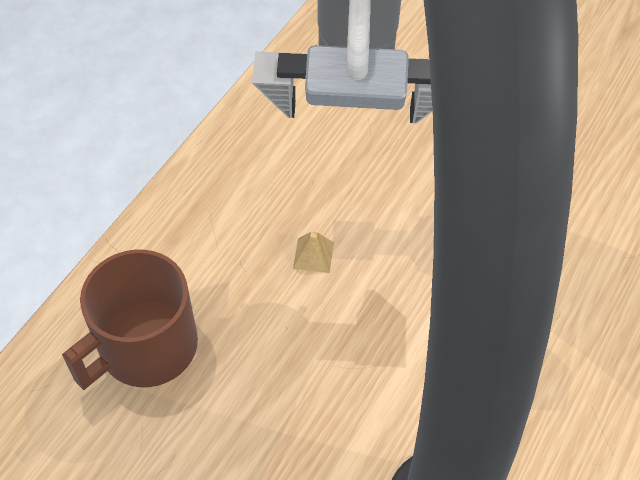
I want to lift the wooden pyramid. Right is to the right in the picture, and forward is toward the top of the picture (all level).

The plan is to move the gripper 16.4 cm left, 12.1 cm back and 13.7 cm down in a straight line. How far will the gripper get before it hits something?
About 15.9 cm
